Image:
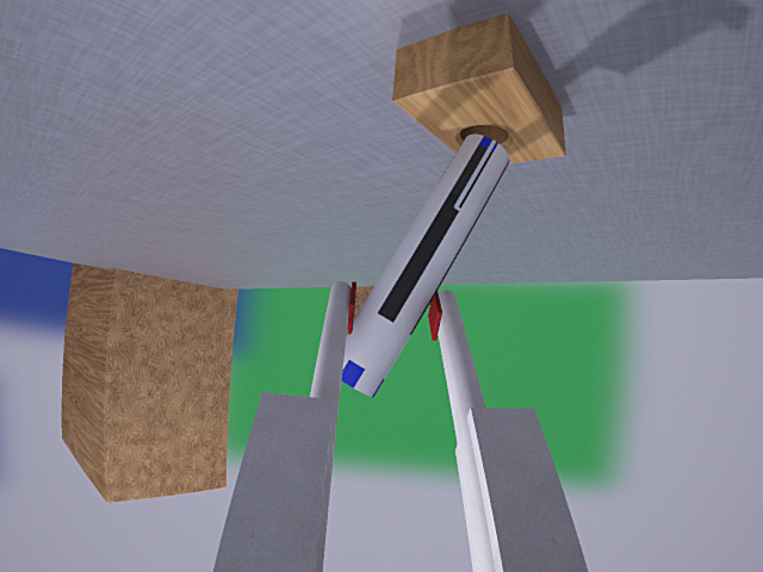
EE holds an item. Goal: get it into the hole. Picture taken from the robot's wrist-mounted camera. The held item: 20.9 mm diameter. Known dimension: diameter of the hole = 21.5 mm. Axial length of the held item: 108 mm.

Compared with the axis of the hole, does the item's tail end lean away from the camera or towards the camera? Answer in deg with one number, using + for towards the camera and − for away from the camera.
8

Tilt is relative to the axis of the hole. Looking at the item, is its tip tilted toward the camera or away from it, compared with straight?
away

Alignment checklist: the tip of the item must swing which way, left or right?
left

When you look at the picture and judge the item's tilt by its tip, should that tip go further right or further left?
The tip should go further left.

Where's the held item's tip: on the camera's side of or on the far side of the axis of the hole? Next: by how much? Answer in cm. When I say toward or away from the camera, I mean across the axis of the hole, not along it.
0.5 cm to the camera's side

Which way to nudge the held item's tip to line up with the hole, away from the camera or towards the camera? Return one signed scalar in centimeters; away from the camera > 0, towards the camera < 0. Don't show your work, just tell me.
0.5
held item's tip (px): (486, 151)
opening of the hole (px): (484, 139)
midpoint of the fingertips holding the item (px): (393, 299)
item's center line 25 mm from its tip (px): (459, 197)
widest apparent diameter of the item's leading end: 50 px
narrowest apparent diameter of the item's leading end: 25 px
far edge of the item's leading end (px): (485, 164)
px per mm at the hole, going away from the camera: 1.1
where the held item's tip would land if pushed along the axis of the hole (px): (486, 134)
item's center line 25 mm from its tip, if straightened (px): (486, 207)
